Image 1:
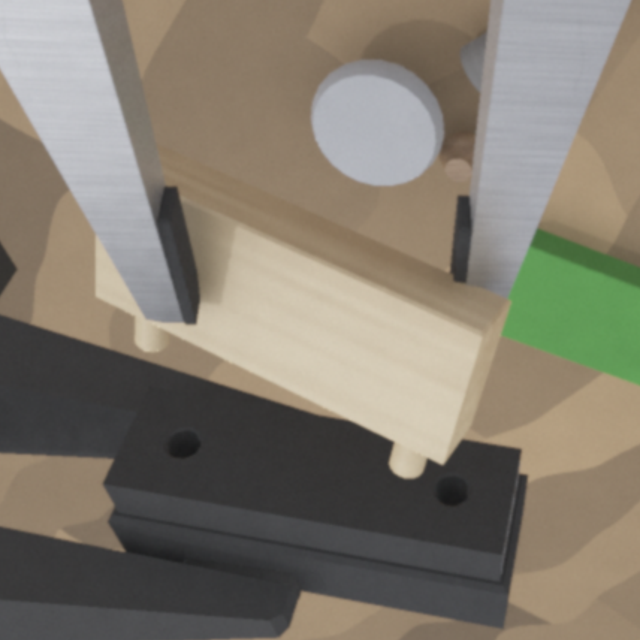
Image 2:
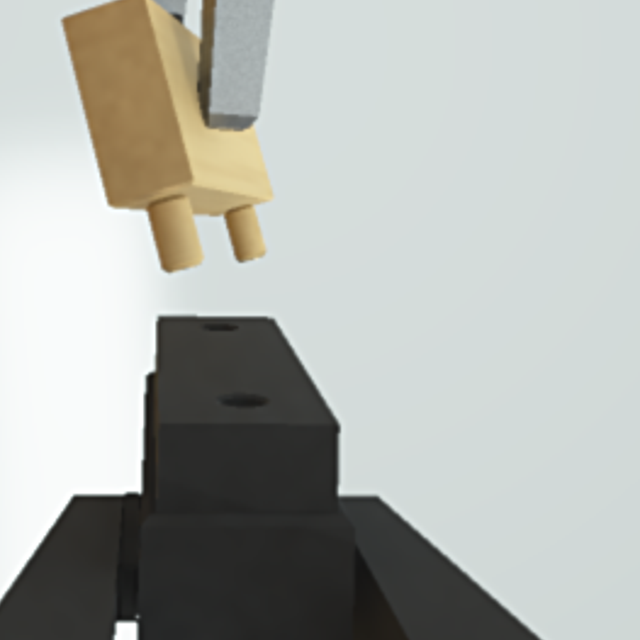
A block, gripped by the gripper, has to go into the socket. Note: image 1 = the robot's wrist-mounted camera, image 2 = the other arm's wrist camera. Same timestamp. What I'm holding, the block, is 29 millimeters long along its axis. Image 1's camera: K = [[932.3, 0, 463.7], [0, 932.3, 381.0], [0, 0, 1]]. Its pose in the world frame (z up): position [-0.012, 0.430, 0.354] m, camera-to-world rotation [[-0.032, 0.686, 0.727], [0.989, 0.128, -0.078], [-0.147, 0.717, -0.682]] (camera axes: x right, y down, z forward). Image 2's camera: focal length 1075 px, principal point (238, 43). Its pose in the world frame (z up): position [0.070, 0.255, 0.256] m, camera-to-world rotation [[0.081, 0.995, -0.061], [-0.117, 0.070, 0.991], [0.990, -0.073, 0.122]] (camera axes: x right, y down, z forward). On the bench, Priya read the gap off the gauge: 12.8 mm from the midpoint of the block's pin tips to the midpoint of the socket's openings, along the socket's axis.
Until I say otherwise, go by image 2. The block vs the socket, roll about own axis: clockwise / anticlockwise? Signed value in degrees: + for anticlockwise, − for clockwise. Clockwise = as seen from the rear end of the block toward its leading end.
-15

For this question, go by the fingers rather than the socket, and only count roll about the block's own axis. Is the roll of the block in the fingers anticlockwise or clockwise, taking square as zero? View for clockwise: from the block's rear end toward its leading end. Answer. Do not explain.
Clockwise

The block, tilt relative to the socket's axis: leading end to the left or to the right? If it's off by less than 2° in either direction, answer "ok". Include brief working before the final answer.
Leading end at (223, 263)
20 mm back along its center line: (183, 113)
If it were straight, that would be at (228, 106)
The difference has a component of 45.8 px to the left
At about 7.7 px/mm, that's 45.8 / 7.7 = 5.9 mm
Its rear end leans asin(5.9 / 20) = 17° that way, so its leading end points to the right
Final answer: Right

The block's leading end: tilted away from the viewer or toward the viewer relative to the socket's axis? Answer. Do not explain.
Toward

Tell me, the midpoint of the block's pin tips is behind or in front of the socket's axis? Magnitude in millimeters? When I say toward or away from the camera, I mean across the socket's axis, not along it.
5.0 mm in front

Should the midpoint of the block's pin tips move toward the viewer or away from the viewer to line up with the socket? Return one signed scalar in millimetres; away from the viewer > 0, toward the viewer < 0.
+5.0
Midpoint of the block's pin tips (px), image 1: (275, 404)
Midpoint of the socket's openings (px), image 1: (315, 465)
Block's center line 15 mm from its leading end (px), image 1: (287, 321)
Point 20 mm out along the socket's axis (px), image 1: (299, 388)
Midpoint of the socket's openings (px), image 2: (228, 358)
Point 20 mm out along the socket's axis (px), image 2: (233, 204)
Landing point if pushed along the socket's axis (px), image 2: (220, 366)
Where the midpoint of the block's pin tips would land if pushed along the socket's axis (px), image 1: (287, 452)
